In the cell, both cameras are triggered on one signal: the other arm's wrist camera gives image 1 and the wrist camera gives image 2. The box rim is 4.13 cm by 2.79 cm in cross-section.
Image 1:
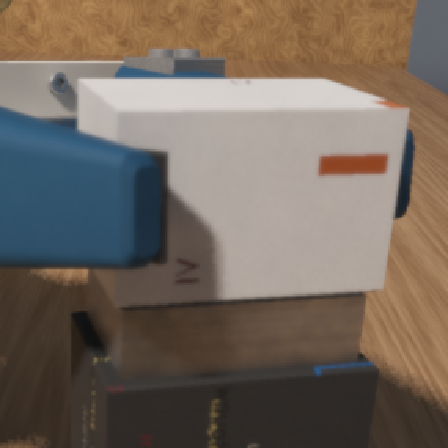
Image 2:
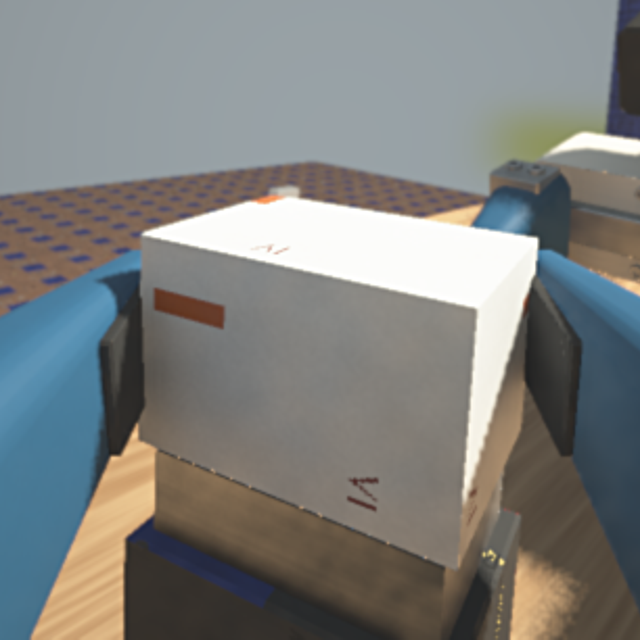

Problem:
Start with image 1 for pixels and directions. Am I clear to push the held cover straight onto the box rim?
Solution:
Yes. It's lined up and straight, so slide it straight on.

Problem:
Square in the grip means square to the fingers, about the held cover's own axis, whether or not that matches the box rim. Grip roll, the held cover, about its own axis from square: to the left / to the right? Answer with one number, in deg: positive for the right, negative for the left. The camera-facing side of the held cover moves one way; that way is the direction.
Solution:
-27.2
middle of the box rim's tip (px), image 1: (221, 274)
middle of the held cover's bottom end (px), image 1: (221, 267)
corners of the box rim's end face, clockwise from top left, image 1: (88, 254), (300, 244), (366, 295), (122, 310)
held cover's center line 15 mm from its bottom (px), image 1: (227, 180)
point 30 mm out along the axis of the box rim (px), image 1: (233, 95)
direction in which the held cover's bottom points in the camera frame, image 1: [-0.03, 0.91, 0.42]
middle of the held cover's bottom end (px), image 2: (337, 436)
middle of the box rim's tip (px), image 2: (336, 445)
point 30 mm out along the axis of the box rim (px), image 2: (347, 240)
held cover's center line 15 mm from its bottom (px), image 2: (342, 335)
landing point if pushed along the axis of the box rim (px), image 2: (336, 445)
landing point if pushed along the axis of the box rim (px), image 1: (221, 274)
